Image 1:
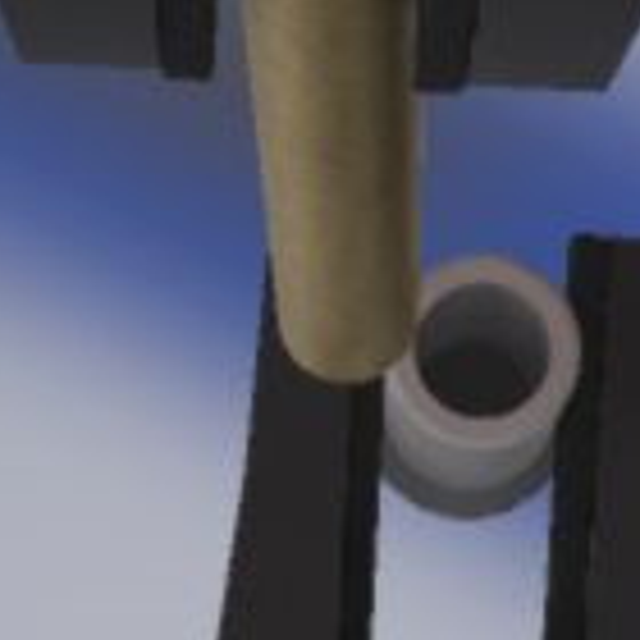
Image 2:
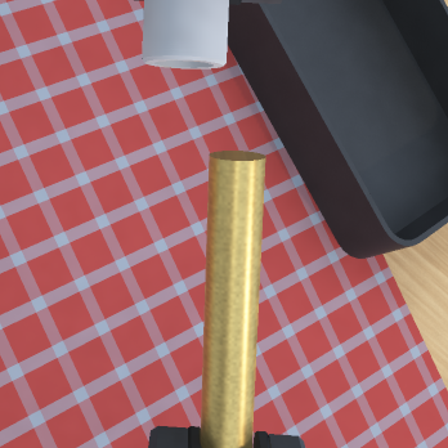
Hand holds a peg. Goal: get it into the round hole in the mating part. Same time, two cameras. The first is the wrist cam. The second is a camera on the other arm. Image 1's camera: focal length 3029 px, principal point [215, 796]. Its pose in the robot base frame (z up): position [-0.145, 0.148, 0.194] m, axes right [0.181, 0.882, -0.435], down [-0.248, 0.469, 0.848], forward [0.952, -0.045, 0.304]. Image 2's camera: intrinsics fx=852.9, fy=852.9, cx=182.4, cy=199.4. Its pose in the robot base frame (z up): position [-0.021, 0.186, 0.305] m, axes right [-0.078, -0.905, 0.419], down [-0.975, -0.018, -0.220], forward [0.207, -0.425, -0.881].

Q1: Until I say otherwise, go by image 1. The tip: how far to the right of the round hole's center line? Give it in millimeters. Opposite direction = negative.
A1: -7

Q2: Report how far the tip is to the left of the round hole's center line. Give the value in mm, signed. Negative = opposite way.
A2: 7

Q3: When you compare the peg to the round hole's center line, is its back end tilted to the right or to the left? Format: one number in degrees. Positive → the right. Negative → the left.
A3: 0

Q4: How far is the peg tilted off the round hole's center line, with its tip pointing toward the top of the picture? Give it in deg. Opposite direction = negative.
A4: -11

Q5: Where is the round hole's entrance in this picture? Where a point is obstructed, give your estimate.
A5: [482, 350]

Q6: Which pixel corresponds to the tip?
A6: [348, 315]

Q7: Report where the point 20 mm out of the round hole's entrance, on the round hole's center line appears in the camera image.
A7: [497, 289]

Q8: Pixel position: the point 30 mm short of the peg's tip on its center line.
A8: [336, 58]

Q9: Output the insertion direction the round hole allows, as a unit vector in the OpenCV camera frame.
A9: [0.05, 0.00, 1.00]

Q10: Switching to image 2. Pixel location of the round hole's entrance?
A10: [184, 64]

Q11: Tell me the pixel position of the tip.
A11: [237, 155]

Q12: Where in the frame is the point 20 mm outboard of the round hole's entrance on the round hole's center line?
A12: [177, 227]

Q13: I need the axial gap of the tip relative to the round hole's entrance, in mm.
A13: 11 mm

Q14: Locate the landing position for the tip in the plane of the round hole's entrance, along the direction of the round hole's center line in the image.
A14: [241, 66]

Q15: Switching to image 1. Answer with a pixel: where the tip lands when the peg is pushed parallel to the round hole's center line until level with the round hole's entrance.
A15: [350, 347]

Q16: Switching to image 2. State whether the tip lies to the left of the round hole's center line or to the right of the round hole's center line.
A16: right
